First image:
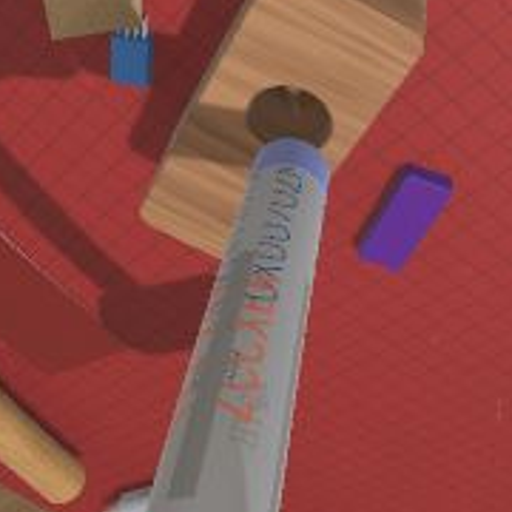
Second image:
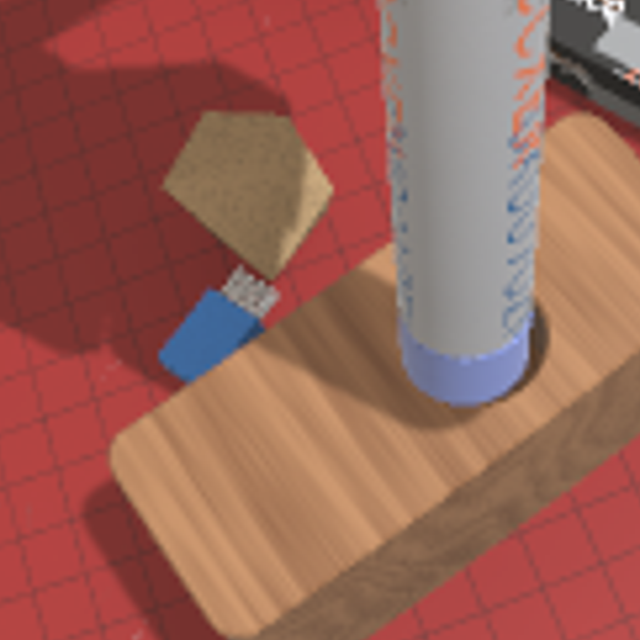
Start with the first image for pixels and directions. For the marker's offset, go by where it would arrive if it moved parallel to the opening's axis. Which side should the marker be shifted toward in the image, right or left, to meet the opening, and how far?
Left, 3.7 mm
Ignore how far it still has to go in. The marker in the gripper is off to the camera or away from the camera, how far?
Away from the camera, 5.2 mm.
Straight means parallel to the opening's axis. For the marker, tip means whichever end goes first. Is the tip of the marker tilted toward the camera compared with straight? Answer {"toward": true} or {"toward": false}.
{"toward": false}
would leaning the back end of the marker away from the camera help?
yes
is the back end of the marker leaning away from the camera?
no
